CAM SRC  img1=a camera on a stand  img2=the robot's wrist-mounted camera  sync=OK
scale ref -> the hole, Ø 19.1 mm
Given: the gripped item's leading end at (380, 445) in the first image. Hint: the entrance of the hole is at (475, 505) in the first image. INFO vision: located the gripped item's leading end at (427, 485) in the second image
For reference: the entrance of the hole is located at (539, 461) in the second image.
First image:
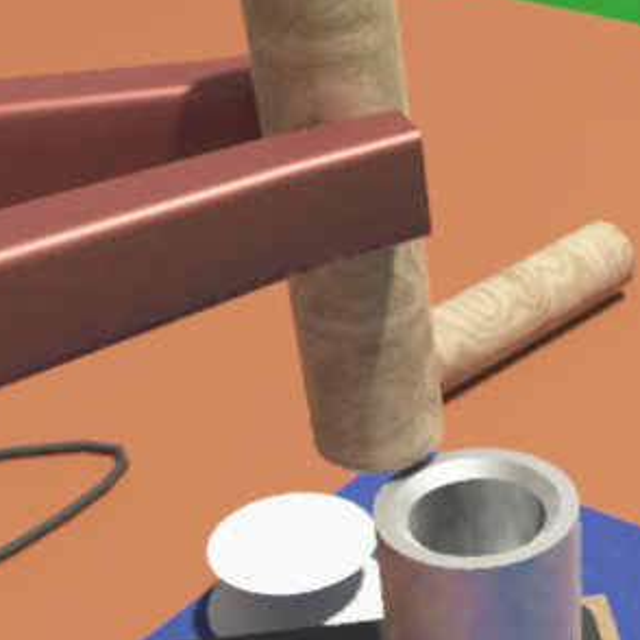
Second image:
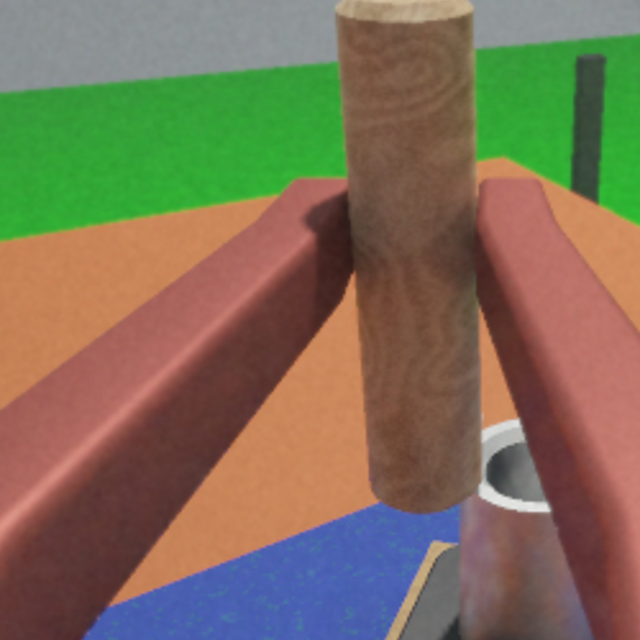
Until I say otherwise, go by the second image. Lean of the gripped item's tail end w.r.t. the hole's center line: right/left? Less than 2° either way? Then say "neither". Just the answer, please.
neither
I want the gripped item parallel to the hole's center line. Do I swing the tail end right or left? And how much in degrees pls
Right, 1°
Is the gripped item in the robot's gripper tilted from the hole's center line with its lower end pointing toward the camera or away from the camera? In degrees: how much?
Away, 2°
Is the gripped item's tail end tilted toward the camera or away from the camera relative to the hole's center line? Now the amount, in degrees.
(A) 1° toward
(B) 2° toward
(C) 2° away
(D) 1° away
B
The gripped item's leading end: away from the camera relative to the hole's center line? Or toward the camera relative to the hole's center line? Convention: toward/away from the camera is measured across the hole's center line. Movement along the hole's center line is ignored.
Toward
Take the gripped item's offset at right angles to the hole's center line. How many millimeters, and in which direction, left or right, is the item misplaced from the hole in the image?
19 mm, left
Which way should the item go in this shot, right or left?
It should go right.
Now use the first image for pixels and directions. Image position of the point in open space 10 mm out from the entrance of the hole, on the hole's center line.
(472, 443)
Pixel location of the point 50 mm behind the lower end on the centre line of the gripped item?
(333, 110)
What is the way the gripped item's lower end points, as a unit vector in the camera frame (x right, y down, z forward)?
[0.06, 0.83, 0.56]
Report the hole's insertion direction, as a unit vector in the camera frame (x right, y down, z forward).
[0.02, 0.82, 0.57]
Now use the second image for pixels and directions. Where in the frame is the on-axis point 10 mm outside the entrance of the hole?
(541, 412)
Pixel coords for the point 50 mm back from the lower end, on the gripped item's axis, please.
(414, 208)
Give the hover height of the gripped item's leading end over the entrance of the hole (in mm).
0 mm
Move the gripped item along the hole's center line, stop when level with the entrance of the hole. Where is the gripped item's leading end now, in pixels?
(427, 487)
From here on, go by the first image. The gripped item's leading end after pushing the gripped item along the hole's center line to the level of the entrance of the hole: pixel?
(381, 448)
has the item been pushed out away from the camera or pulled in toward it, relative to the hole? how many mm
pushed out away from the camera, 16 mm
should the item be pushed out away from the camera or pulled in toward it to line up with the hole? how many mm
pulled in toward the camera, 16 mm
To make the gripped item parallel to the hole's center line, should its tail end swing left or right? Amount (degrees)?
Right, 2°
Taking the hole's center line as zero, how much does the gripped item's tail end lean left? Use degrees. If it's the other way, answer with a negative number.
2
